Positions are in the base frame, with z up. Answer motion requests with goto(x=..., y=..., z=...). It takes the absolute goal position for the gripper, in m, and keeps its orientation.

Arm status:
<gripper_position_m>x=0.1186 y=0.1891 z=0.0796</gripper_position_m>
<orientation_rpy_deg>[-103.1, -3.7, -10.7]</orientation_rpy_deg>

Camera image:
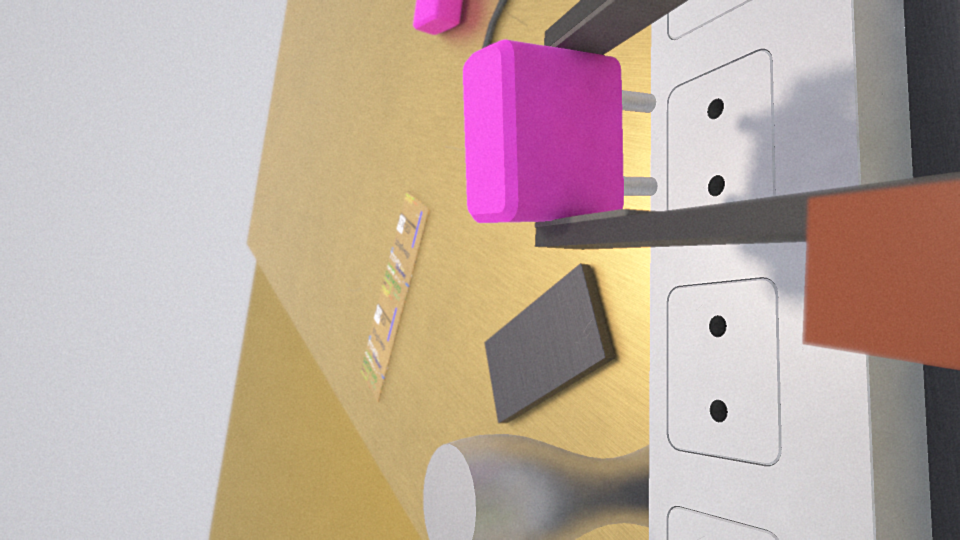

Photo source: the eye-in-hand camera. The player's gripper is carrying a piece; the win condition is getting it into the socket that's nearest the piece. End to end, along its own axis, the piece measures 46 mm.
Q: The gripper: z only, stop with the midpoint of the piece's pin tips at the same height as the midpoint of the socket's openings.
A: goto(x=0.1186, y=0.1891, z=0.0628)
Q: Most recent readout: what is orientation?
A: [-103.1, -3.7, -10.7]
